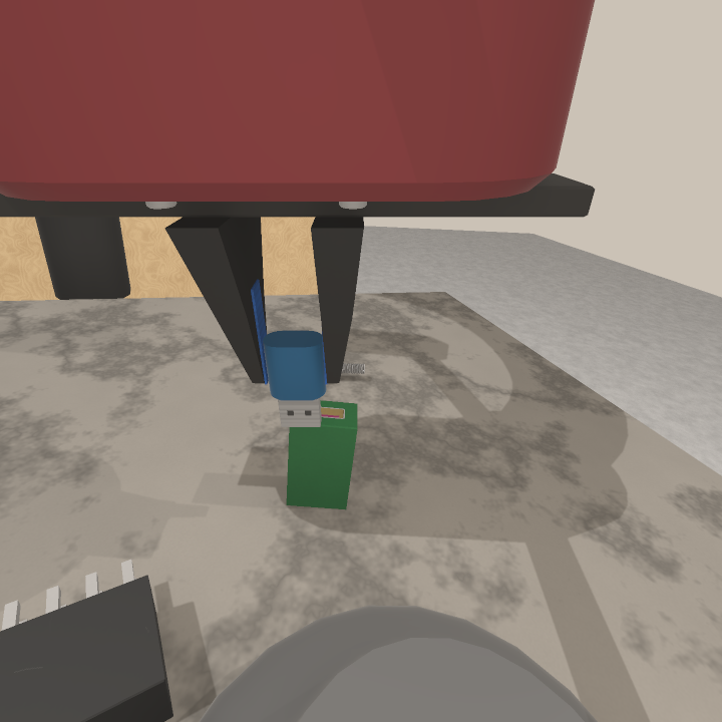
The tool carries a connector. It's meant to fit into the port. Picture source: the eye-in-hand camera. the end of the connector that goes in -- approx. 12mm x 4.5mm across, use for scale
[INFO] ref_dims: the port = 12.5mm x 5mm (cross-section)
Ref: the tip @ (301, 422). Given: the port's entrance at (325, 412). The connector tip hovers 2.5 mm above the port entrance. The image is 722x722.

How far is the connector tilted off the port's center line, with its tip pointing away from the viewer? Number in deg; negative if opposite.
3

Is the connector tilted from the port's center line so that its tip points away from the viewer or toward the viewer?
away

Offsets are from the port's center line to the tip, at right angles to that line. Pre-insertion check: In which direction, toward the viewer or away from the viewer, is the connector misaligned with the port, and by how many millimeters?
Toward the viewer, 10 mm

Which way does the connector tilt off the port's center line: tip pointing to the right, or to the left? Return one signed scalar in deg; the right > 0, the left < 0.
7

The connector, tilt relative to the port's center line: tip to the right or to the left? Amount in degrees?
right, 7°
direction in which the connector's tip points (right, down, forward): [0.00, 0.85, 0.53]
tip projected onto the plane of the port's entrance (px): (301, 429)
